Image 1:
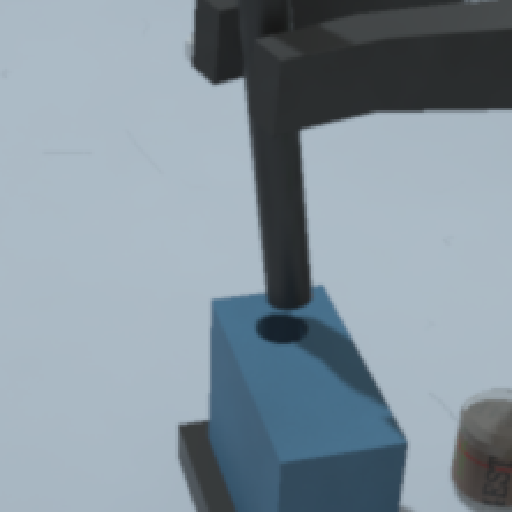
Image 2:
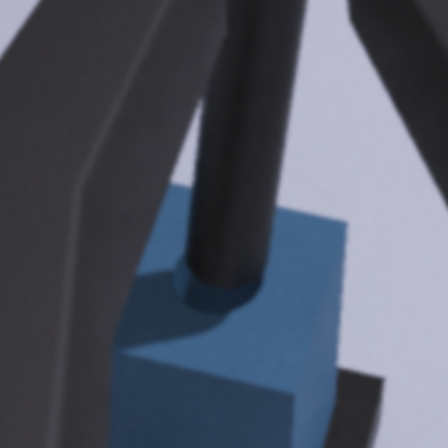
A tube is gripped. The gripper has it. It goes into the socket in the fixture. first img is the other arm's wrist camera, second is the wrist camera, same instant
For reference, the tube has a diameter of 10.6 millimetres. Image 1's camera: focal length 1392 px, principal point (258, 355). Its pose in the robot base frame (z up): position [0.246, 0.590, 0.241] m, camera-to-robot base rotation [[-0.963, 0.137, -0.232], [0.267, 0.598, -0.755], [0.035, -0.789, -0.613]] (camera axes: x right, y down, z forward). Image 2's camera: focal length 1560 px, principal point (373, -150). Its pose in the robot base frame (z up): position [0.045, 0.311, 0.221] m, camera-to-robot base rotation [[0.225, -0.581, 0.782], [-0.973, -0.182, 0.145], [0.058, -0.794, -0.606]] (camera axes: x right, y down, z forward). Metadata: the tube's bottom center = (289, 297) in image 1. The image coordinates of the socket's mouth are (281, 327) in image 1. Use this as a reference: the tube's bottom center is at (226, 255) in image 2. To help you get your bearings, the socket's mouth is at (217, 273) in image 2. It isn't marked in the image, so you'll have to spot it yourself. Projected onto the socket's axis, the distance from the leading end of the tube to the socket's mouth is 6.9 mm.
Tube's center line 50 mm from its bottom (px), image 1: (271, 93)
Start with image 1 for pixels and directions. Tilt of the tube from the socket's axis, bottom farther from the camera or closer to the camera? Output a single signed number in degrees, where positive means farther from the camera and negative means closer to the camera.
-1
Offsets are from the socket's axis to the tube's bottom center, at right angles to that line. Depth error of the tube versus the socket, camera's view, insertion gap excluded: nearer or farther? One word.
farther
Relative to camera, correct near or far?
Near
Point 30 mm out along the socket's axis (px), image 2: (216, 113)
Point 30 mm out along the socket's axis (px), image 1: (287, 215)
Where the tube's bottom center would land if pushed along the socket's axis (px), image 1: (288, 321)
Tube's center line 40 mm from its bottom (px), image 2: (259, 5)
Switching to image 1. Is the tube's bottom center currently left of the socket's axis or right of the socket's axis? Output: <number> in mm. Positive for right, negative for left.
1.4
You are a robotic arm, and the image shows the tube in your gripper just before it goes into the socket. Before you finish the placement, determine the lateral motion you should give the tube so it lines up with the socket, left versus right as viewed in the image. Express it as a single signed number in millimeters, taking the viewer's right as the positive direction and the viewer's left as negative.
-1.4 mm
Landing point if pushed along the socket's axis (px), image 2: (226, 289)
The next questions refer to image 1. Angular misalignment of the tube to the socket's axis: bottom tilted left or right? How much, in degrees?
Right, 7 degrees
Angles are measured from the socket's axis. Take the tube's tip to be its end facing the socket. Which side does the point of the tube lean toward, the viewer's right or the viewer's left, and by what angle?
The viewer's right, 7°
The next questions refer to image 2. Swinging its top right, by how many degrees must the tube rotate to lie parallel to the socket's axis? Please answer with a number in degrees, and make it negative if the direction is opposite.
-5
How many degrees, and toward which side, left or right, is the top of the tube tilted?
5 degrees, right
